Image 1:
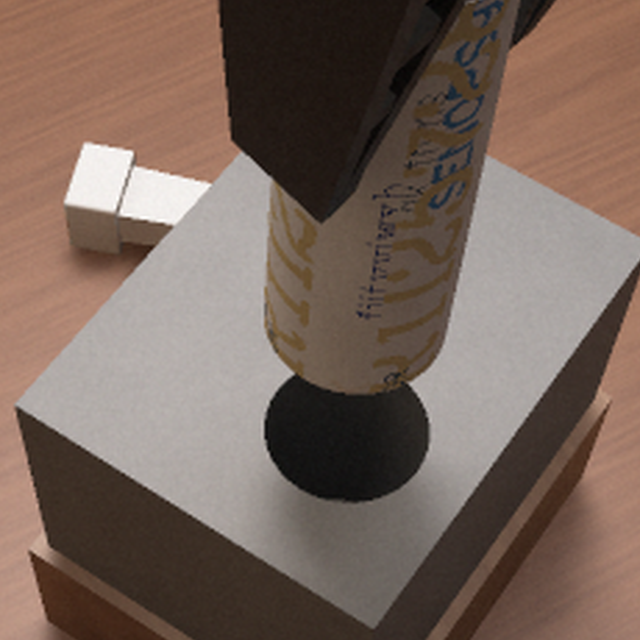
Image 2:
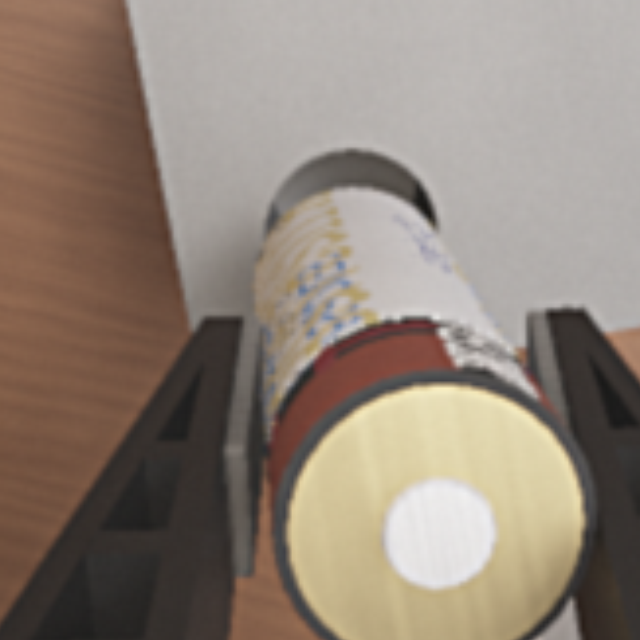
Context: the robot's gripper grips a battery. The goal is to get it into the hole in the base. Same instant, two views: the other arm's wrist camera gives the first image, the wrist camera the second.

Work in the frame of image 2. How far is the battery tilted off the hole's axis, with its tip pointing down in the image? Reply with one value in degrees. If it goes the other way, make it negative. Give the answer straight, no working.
1

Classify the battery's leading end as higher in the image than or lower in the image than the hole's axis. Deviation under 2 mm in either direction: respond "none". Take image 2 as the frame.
none

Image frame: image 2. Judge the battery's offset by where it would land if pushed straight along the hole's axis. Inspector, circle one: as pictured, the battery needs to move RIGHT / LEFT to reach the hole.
Right

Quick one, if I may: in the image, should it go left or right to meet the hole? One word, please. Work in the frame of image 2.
right

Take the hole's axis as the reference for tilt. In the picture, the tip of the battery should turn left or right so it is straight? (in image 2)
right

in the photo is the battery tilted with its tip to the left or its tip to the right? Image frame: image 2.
left
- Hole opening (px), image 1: (347, 429)
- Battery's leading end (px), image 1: (355, 320)
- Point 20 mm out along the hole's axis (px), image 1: (356, 342)
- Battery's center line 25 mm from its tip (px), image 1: (375, 170)
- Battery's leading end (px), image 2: (352, 283)
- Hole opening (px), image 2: (352, 234)
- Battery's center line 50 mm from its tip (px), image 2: (403, 429)
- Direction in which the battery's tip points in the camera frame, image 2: [-0.11, -0.17, 0.98]
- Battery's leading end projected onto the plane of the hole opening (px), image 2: (345, 234)
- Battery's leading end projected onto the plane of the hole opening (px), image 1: (343, 433)

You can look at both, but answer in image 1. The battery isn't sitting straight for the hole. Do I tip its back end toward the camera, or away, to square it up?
Toward

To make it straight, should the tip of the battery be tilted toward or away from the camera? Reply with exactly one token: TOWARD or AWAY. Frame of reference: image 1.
AWAY
